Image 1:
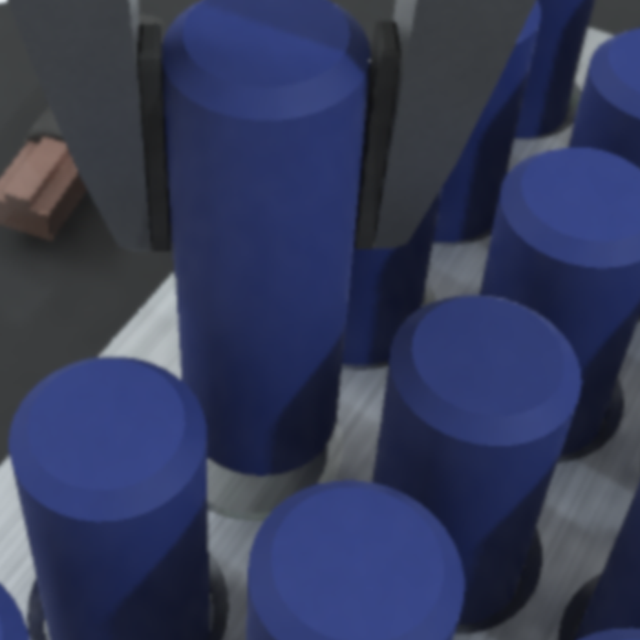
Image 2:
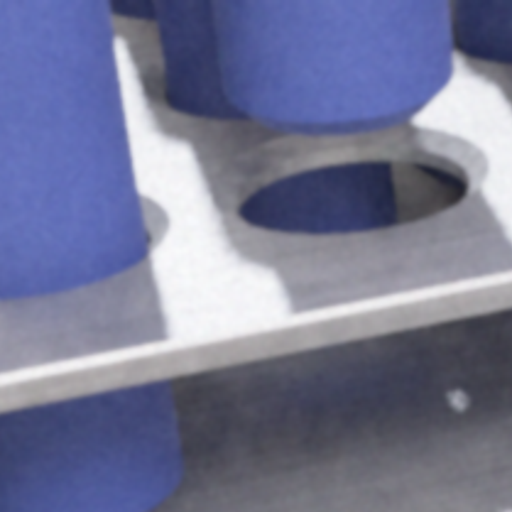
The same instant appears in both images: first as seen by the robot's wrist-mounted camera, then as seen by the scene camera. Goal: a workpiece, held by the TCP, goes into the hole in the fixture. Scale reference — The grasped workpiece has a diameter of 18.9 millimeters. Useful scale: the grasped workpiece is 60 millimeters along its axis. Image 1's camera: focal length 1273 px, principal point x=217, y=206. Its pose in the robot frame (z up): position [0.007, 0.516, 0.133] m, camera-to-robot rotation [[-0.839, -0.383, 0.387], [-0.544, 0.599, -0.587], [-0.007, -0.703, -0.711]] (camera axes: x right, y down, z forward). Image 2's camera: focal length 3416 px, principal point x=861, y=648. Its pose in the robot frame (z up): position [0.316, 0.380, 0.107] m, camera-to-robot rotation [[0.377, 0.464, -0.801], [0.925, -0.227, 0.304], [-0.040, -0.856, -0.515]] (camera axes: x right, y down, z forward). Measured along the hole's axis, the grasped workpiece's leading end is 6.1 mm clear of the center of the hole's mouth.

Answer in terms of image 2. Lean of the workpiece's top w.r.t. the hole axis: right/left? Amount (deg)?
1° right
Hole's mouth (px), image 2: x=350, y=176
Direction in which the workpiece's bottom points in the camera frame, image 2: [0.02, 0.86, 0.51]
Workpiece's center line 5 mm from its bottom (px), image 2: x=335, y=44
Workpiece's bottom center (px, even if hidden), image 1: x=260, y=418
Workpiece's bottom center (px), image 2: x=341, y=102
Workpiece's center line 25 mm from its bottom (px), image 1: x=262, y=287
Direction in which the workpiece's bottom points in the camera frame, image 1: [0.02, 0.69, 0.72]
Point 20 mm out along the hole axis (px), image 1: x=254, y=341
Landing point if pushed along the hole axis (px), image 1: x=259, y=446
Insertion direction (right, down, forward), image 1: [0.01, 0.70, 0.71]
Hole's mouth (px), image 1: x=252, y=440
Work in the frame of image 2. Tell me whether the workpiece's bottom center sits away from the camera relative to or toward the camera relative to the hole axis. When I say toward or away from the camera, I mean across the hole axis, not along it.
Away
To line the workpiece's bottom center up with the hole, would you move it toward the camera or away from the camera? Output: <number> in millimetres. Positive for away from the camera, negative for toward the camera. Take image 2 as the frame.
-1.4
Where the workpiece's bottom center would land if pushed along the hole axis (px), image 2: x=350, y=170
